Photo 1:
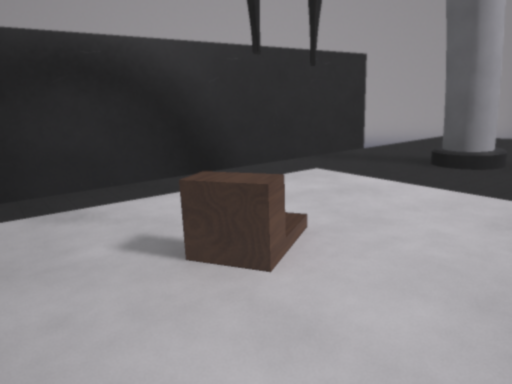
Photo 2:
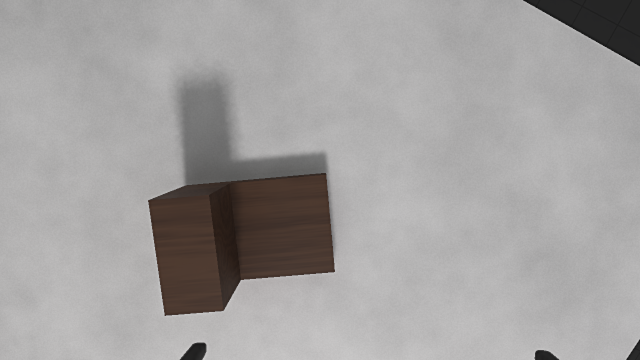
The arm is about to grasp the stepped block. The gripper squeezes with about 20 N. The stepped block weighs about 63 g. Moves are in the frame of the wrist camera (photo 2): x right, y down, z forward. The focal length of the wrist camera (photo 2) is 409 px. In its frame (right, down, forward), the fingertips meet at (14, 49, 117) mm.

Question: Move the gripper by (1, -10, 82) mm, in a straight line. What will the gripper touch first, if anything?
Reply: Nothing

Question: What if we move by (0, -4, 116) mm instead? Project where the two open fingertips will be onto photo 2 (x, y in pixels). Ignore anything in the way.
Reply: (262, 257) and (427, 260)

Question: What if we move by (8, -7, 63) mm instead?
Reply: (263, 273) and (477, 277)
